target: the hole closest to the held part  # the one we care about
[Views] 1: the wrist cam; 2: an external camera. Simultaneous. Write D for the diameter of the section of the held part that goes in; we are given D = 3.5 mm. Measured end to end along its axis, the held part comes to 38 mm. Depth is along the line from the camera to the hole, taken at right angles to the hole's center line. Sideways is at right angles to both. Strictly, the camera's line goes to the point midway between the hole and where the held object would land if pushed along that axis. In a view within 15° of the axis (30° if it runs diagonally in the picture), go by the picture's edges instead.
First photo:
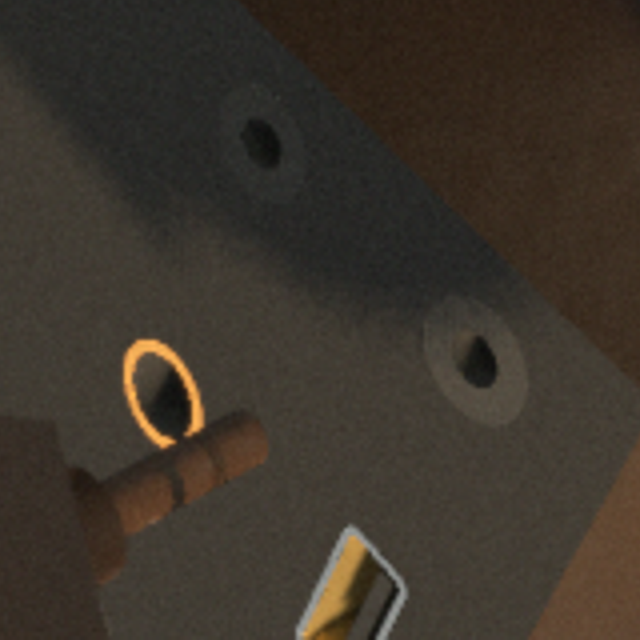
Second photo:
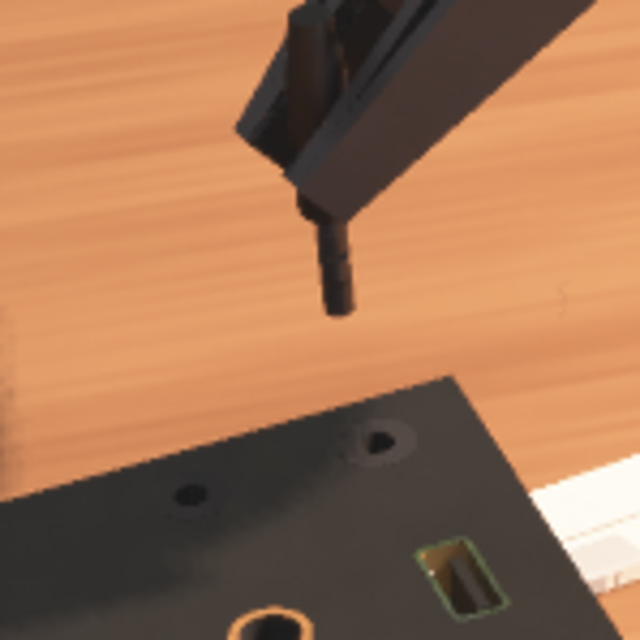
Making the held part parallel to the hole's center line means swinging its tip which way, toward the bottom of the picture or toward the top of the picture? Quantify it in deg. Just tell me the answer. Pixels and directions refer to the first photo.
Down, 1 degree
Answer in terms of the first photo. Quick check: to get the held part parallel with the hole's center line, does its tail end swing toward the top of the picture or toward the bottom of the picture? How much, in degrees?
Up, 1 degree
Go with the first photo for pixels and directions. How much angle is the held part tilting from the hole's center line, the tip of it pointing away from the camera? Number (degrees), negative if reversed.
-1
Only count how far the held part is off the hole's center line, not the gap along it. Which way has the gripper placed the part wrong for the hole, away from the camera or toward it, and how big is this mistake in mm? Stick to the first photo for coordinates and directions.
Away from the camera, 1.4 mm.
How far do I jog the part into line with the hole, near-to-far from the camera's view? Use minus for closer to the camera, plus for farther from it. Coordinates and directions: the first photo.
-1.4 mm
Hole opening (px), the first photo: (474, 359)
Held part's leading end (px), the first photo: (253, 433)
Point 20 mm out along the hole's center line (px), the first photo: (268, 468)
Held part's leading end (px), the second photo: (340, 311)
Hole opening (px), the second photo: (377, 443)
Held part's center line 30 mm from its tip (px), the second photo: (315, 81)
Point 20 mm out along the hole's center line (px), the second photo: (360, 294)
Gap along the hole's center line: 18.7 mm
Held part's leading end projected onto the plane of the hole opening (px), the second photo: (356, 451)
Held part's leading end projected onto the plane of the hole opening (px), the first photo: (445, 334)
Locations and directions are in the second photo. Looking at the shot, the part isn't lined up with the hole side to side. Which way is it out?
Left
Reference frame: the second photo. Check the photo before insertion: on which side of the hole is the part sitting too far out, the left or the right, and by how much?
The left, 2.4 mm
